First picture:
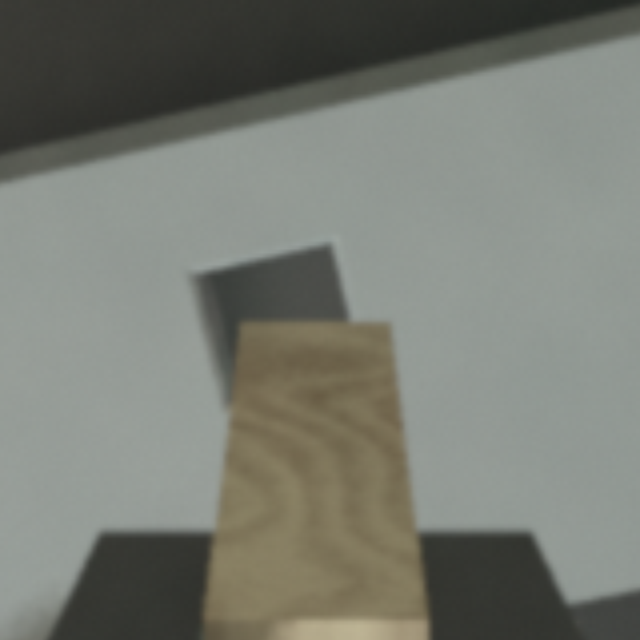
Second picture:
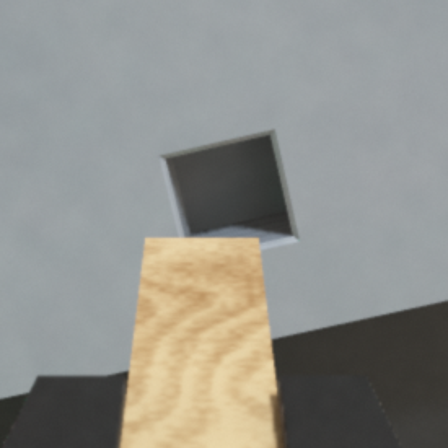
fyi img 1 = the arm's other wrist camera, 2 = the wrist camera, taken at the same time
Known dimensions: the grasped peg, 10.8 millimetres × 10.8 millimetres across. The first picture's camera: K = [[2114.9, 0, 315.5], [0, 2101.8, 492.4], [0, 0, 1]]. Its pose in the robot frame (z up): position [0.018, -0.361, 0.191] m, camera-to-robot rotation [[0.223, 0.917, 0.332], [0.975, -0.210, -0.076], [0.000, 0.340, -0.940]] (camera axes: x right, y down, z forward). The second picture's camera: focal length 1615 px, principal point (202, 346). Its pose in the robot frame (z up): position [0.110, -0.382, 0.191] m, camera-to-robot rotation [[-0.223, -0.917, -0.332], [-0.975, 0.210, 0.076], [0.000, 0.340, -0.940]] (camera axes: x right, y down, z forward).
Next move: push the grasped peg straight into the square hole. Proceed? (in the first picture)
Not yet. Roll the grasped peg 13° counterclockwise, as seen from its tail end. Move the grasped peg 3.0 mm left and 2.3 mm to the far side. Then guide it straight in.
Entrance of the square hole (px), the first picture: (279, 325)
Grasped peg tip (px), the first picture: (316, 392)
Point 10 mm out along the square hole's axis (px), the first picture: (277, 358)
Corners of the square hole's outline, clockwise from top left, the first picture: (194, 275), (332, 243), (363, 375), (228, 405)
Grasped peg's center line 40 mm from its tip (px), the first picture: (316, 603)
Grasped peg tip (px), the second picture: (202, 291)
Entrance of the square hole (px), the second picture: (229, 199)
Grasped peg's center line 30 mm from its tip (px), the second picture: (202, 408)
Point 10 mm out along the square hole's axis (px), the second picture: (231, 223)
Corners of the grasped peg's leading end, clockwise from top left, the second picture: (145, 237), (258, 237), (257, 344), (146, 344)
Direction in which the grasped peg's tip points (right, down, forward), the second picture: [0.00, -0.34, 0.94]
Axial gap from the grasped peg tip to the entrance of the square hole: 26.8 mm
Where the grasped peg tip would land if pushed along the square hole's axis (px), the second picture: (202, 218)
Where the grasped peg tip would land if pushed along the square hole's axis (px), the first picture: (316, 300)

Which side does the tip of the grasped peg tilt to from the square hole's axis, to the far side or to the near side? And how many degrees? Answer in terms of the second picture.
0°

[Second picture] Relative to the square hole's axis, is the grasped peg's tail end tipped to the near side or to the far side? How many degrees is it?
0°
